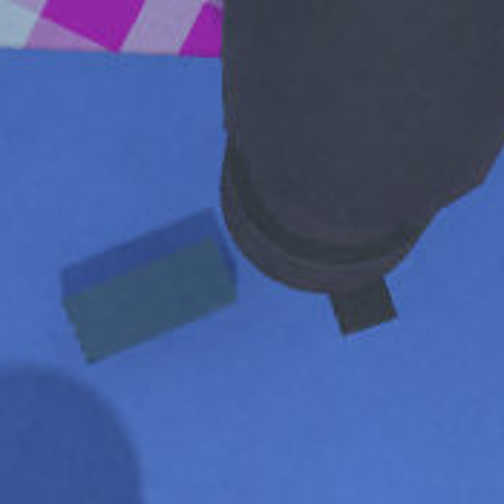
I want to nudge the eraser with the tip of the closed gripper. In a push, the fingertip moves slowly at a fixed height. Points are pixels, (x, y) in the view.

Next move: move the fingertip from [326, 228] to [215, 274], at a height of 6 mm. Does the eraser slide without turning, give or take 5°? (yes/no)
yes
